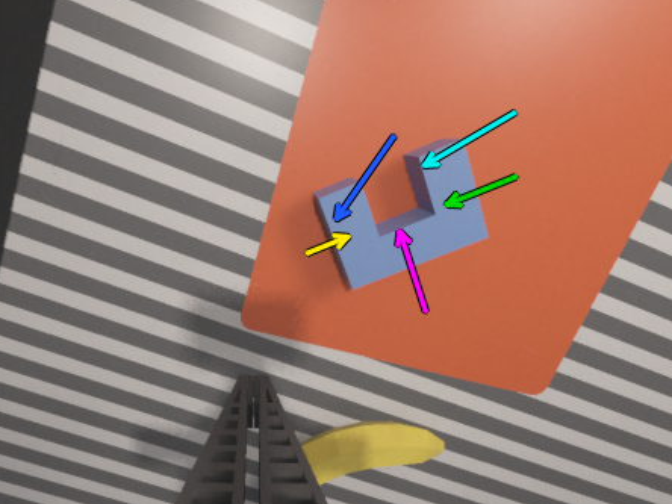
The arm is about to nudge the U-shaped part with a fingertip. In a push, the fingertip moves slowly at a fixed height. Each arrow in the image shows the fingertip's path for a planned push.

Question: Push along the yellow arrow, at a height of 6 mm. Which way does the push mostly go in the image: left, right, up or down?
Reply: right

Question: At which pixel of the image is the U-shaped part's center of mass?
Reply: (399, 219)

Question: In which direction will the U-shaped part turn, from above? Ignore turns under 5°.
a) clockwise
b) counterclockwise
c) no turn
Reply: c
